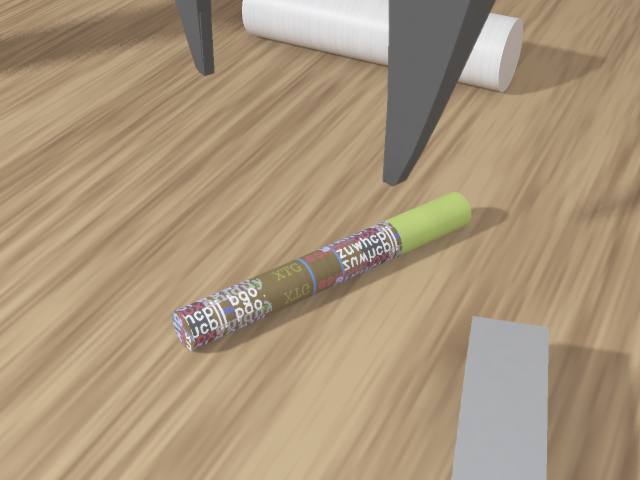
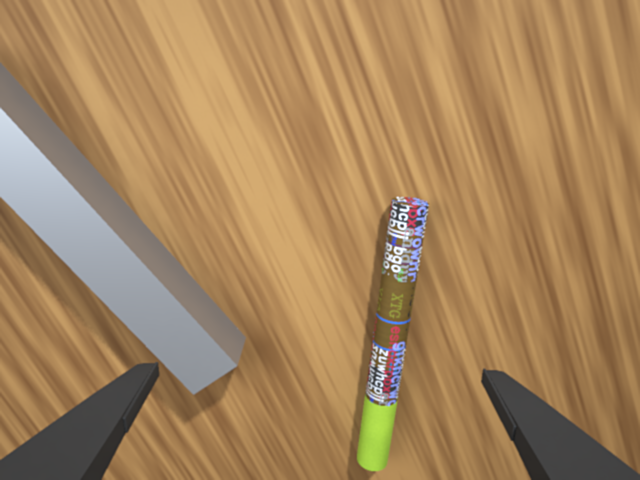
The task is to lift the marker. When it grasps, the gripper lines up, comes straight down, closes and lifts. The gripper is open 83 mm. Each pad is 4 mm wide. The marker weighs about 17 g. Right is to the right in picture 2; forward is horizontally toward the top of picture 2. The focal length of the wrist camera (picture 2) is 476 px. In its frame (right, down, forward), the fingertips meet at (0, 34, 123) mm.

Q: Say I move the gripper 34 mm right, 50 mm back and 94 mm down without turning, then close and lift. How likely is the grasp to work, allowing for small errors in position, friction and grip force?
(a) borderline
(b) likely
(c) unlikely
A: a
